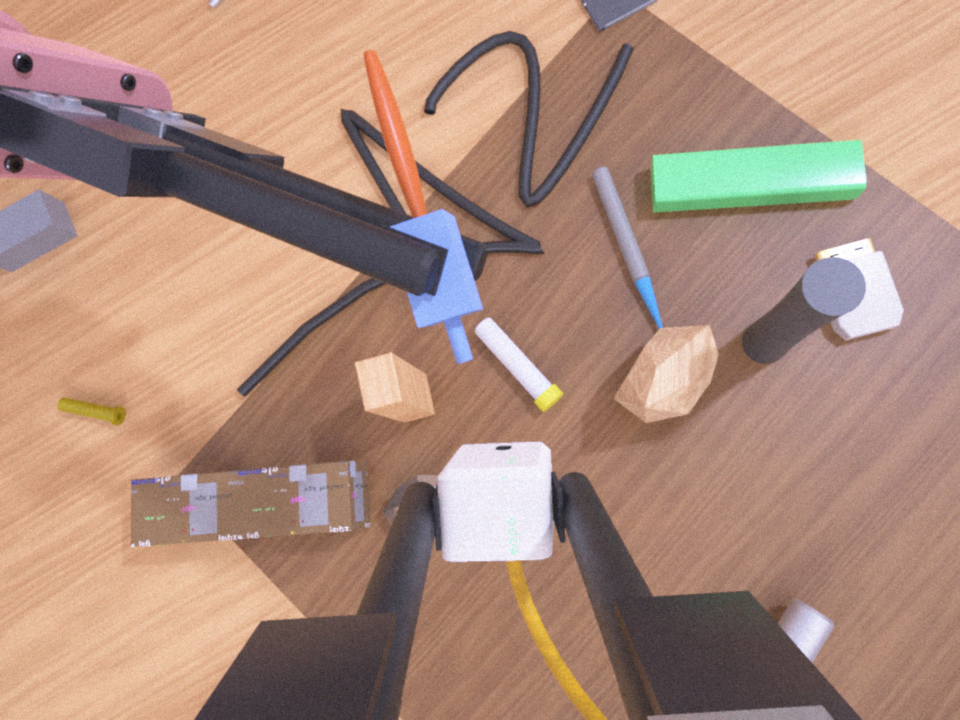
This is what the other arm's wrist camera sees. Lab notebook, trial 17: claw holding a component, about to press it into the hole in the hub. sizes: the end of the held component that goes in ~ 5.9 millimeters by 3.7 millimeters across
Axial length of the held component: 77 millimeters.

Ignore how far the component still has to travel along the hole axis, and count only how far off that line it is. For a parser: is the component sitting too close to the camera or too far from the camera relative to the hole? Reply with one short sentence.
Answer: It is too far from the camera.
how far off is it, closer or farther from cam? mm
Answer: farther, 4.0 mm
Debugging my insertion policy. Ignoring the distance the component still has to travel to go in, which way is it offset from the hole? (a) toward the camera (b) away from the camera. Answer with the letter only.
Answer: b
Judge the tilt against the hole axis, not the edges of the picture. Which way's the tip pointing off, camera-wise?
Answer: Toward the camera.
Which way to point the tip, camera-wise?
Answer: Away from the camera.
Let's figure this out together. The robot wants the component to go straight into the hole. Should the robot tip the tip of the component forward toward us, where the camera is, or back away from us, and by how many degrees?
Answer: Back away from us, 2 degrees.
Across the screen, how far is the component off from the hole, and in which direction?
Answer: 8.0 mm to the left
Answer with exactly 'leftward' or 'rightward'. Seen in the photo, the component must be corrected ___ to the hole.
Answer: rightward
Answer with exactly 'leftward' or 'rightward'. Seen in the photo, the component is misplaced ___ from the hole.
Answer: leftward
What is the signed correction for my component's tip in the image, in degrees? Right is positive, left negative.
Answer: -14°
